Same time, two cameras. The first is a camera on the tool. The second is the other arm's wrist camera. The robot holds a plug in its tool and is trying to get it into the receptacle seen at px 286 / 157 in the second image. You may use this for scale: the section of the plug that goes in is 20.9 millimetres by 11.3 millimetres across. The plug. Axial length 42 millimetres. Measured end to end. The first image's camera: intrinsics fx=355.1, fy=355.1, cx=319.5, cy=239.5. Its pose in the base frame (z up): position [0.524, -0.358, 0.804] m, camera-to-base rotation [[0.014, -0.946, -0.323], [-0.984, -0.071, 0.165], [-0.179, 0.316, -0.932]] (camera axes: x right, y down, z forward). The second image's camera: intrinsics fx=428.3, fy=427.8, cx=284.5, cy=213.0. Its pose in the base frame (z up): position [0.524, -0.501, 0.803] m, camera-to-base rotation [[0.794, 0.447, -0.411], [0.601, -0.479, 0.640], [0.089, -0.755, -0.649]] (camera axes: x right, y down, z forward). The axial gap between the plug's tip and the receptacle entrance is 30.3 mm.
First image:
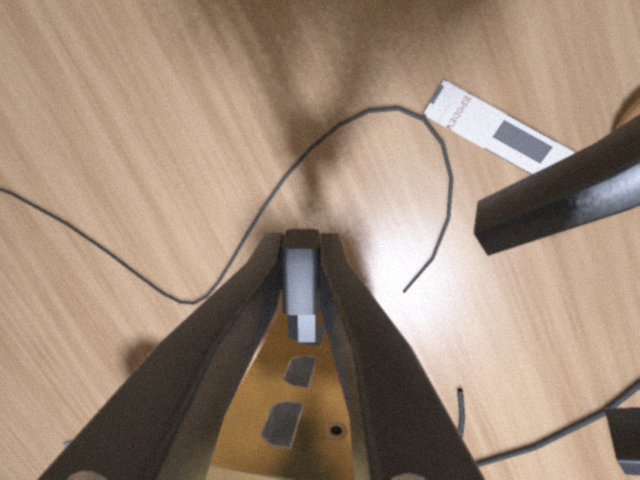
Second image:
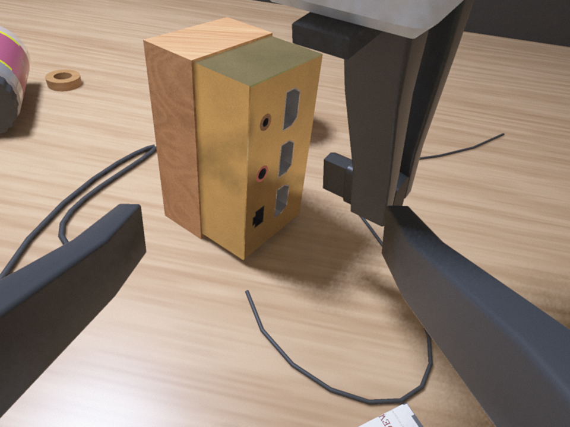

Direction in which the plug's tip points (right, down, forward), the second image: [-0.80, -0.42, 0.43]
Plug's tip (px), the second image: (328, 168)
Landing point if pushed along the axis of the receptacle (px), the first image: (302, 384)

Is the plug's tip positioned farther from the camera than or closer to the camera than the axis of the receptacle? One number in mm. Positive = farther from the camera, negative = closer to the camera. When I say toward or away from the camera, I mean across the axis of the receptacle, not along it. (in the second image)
-8.2
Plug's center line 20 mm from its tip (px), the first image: (301, 286)

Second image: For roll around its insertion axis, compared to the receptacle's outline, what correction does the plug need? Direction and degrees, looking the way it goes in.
Clockwise 10°

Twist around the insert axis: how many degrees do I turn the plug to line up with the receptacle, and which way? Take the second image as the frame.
10°, clockwise

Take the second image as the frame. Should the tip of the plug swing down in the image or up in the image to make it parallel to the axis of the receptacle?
Up

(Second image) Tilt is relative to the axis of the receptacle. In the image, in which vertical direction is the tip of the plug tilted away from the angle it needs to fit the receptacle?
Down
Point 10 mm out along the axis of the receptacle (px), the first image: (300, 353)
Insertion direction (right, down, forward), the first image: [-0.01, 0.95, 0.32]
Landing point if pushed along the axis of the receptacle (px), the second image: (284, 146)
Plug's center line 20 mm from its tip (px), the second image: (361, 182)

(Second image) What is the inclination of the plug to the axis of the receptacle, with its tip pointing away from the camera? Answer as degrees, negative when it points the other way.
+1
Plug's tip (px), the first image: (302, 327)
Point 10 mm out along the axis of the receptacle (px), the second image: (300, 164)
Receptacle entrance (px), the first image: (300, 370)
